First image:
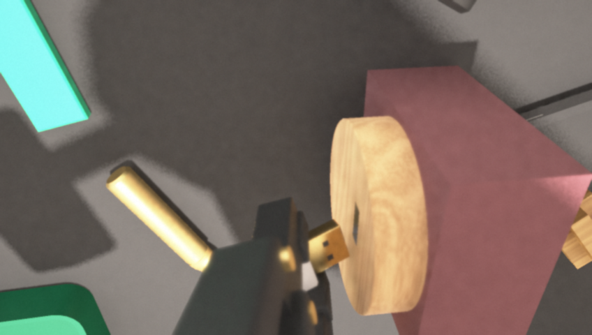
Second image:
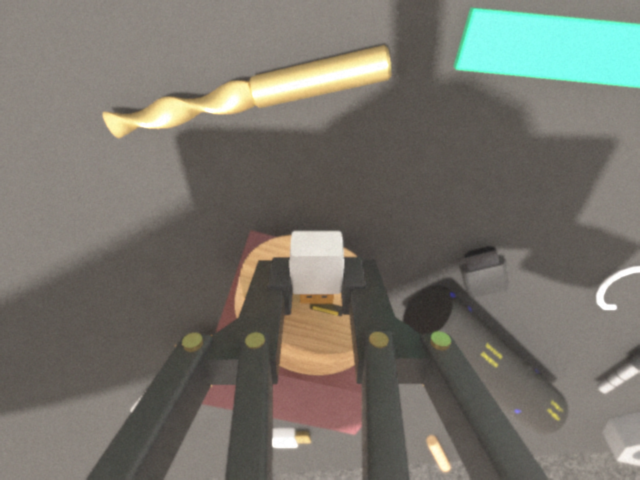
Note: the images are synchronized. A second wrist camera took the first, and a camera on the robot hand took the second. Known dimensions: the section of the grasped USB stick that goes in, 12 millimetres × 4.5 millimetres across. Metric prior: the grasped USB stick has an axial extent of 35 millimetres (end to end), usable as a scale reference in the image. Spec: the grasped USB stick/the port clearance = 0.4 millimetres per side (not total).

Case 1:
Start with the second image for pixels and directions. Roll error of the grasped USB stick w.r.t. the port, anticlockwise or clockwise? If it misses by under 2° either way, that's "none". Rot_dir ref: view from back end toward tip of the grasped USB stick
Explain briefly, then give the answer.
Across its tip, its midline runs from x=300, y=298 to x=333, y=297
Matched to the port, that would run from x=300, y=296 to x=333, y=299
So it's rolled about 6° anticlockwise
So: anticlockwise
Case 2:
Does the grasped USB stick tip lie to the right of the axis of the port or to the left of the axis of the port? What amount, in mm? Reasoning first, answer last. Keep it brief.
Tip at x=316, y=298, port at x=326, y=307
Gap along the axis ≈ 3.8 mm
Pushed straight in, it lands at x=314, y=304
Its miss has a component of 12.5 px to the left
Scale that way ≈ 2.7 px/mm
Offset = 12.5 / 2.7 = 4.6 mm
So: 4.6 mm left
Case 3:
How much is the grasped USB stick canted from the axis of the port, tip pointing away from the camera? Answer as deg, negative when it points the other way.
19
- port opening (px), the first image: x=355, y=223
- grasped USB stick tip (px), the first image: x=342, y=237
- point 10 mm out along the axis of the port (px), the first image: x=321, y=226
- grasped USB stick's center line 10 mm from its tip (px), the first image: x=311, y=253
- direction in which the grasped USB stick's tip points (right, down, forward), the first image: [0.89, -0.42, 0.17]
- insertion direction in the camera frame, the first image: [0.99, -0.07, 0.10]
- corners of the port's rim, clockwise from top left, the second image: x=310, y=298, x=342, y=306, x=342, y=317, x=309, y=309
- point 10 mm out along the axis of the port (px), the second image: x=334, y=290
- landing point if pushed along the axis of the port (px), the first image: x=354, y=236
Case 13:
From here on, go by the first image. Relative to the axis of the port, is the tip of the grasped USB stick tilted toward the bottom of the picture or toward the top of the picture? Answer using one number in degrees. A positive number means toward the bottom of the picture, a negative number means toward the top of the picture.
-22
